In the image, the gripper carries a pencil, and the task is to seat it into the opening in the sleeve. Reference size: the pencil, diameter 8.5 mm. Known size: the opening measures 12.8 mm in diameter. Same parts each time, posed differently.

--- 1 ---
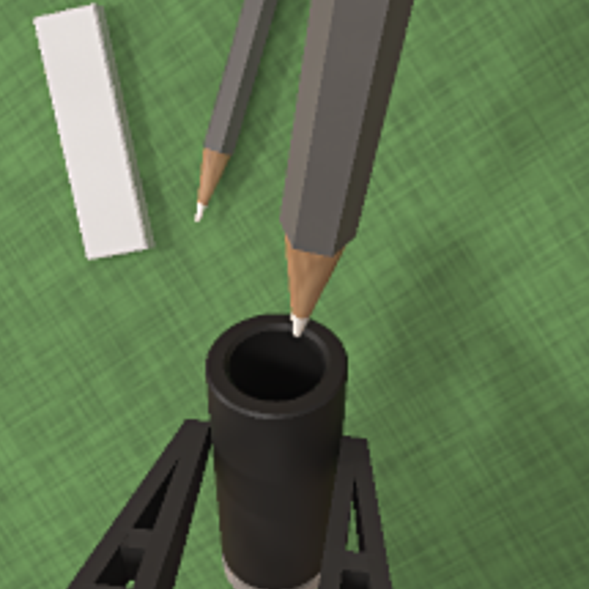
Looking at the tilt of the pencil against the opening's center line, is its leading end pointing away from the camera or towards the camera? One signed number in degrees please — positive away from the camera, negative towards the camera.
8.3
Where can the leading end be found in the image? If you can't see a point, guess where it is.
(297, 334)
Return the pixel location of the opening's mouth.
(277, 360)
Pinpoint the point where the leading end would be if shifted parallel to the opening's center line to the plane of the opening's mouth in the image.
(296, 366)

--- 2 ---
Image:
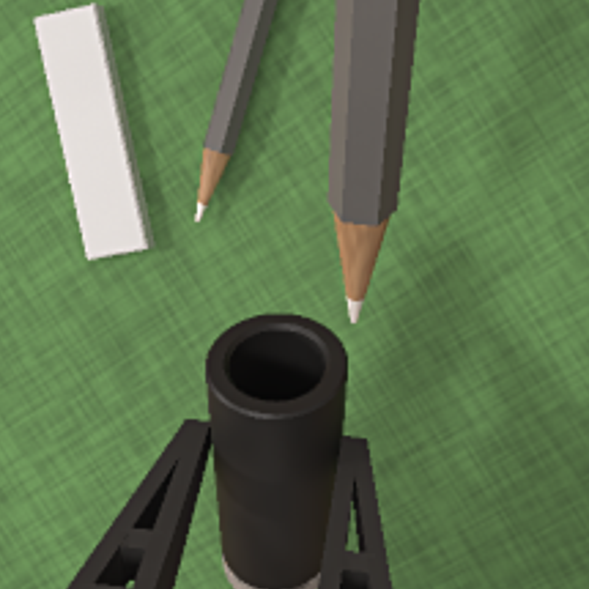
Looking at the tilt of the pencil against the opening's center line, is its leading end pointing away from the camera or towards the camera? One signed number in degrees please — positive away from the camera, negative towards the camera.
0.0
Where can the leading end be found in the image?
(354, 321)
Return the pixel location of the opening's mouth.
(277, 360)
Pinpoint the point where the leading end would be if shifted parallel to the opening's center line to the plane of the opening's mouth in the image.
(353, 332)

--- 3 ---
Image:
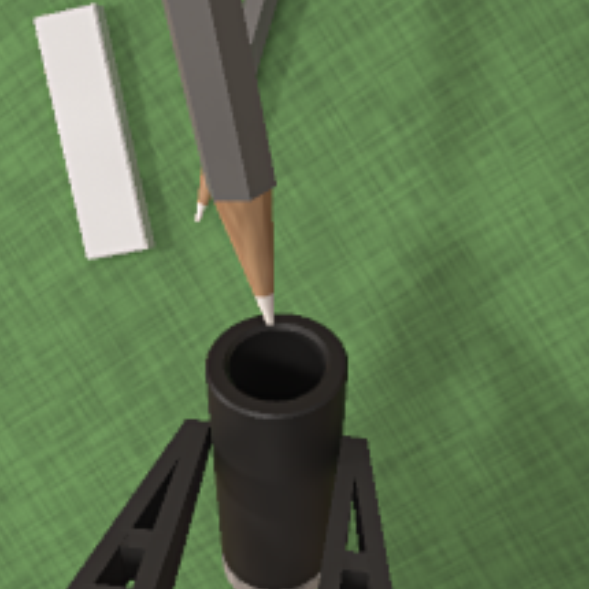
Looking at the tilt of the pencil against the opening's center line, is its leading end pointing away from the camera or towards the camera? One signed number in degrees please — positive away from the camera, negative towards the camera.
-10.5
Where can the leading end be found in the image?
(270, 323)
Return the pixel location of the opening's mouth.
(277, 360)
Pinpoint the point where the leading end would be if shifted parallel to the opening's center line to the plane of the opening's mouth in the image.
(271, 351)

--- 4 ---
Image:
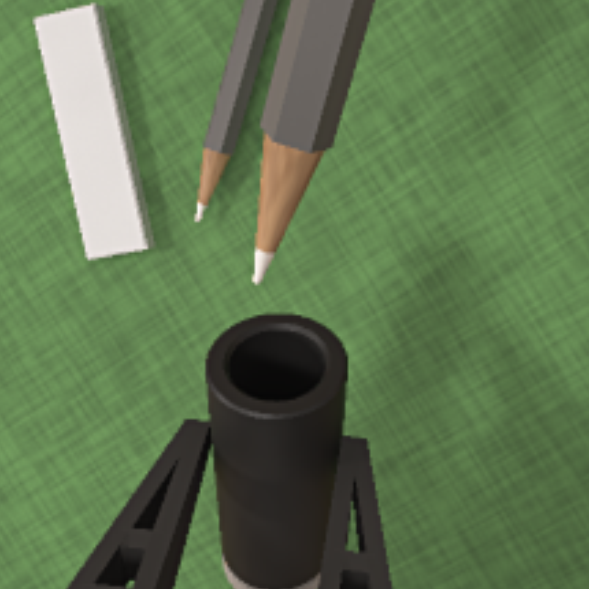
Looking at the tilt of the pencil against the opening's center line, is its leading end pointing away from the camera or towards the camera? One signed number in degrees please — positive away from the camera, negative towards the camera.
-11.5
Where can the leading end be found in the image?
(257, 281)
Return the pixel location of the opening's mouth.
(277, 360)
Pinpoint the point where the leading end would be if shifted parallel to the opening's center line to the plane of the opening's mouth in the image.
(259, 348)

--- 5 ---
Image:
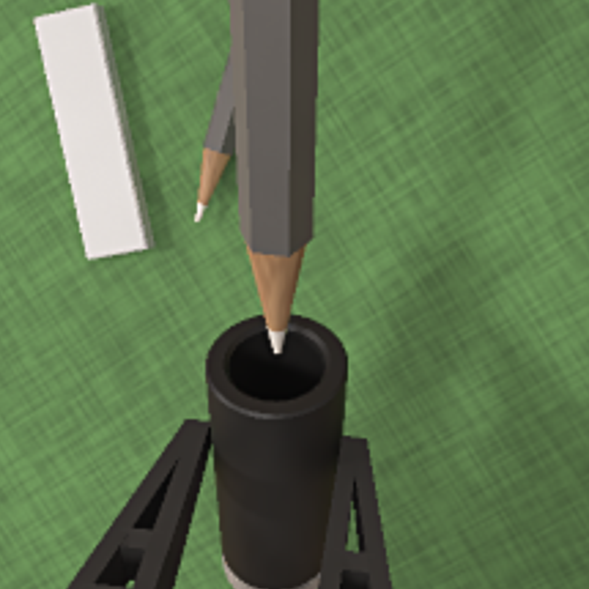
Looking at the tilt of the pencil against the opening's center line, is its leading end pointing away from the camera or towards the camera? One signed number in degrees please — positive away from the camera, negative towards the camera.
0.0
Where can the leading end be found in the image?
(277, 351)
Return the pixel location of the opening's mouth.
(277, 360)
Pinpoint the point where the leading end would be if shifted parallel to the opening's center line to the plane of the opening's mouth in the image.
(277, 360)
